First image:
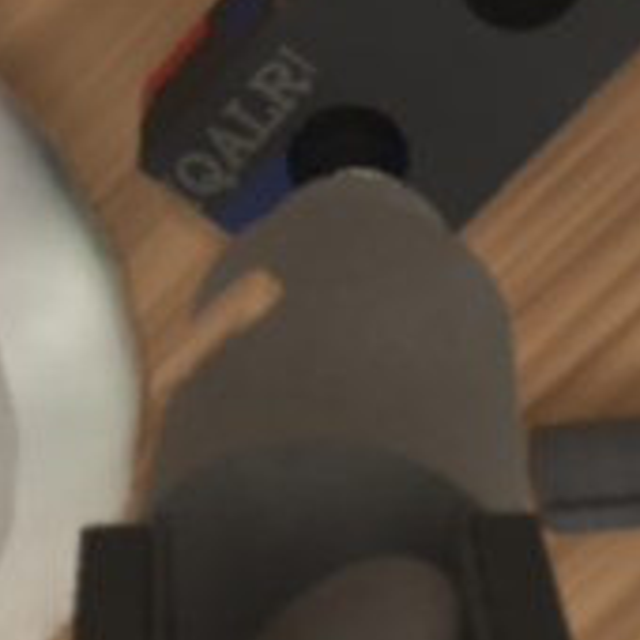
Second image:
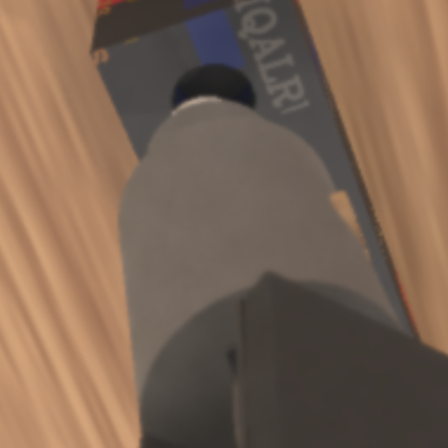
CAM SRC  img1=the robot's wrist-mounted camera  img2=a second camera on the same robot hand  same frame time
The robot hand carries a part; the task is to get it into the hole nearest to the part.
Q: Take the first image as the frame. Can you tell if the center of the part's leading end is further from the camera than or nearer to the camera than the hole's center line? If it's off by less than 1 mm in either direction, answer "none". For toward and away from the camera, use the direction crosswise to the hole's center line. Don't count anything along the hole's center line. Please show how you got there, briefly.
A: The first image: tip at (361, 215), hole at (347, 161)
The second image: tip at (202, 127), hole at (213, 101)
Let g be the gap along the axis, d the offset away from the first image's camera, and s the offset to the right in the first image
s ≈ 0.3 mm
In the first image it looks 5.2 mm out along the axis: 0.47 g + 0.88 d = 5.2
In the second image it looks 3.6 mm out along the axis: 0.5 g - 0.33 d + 0.8 s = 3.6
Solving: g = 7.9 mm, d = 1.7 mm
=> further
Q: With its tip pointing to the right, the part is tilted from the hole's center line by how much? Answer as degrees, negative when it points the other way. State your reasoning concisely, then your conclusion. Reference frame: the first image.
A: Tip at (361, 215)
50 mm back along its center line: (331, 553)
If it were straight, that would be at (431, 589)
The difference has a component of 91.6 px to the left
At about 15.17 px/mm, that's 91.6 / 15.17 = 6.0 mm
Its rear end leans asin(6.0 / 50) = 7° that way, so its tip points to the right
=> 7
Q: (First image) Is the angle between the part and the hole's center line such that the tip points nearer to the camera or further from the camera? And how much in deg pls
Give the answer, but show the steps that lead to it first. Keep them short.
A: If it were straight, the part would be seen about 30° from end-on
It's seen about 26° from end-on
Its rear end leans 30 - 26 = 4° nearer to the camera, so its tip points further from the camera
=> further, 4°
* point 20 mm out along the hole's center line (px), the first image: (367, 268)
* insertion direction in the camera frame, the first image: [-0.02, -0.36, 0.93]
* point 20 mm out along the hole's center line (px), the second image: (217, 179)
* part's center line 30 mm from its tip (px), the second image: (235, 245)
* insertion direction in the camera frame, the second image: [-0.04, -0.39, 0.92]
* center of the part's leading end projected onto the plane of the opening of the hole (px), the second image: (201, 99)
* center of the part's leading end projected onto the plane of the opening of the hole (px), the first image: (353, 176)
